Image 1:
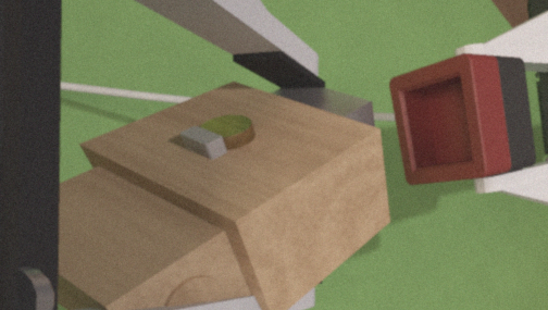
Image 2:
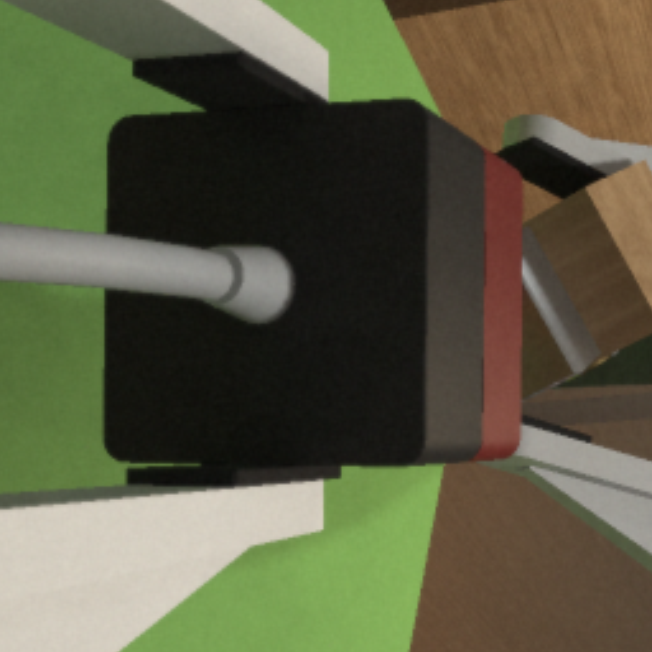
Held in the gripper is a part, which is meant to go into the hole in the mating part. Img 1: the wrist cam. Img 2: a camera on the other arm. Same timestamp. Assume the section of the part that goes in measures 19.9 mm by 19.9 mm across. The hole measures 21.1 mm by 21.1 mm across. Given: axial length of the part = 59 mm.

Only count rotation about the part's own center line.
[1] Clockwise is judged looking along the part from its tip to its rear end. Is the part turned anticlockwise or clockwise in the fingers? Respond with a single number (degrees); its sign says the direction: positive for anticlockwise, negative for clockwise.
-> +24
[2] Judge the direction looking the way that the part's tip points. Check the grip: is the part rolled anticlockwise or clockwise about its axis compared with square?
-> Clockwise
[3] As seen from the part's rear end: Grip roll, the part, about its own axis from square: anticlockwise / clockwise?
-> Clockwise
